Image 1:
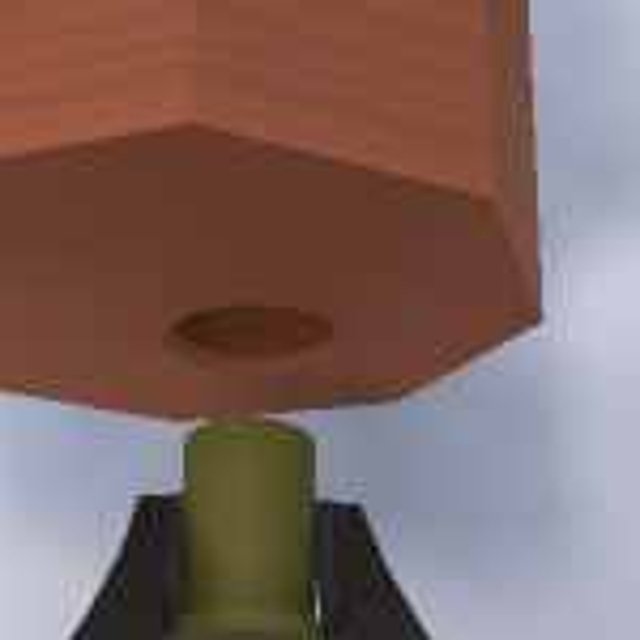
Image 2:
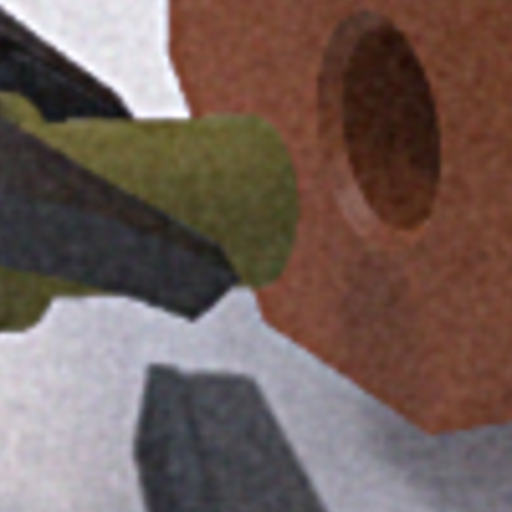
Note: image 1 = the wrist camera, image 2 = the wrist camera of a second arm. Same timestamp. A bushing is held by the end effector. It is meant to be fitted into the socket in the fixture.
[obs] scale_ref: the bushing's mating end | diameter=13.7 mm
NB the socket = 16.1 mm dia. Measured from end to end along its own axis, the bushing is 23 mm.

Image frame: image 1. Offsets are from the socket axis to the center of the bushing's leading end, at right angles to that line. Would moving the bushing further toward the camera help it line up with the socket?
Yes
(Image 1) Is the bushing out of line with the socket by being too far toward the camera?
No
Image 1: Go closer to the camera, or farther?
Closer.
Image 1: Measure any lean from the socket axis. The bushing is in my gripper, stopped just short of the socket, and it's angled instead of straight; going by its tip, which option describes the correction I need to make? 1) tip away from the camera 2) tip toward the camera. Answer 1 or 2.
2
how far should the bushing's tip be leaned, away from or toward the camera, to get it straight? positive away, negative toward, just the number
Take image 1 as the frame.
-6.6°
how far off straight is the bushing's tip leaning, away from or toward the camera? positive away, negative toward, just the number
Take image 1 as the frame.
+6.6°
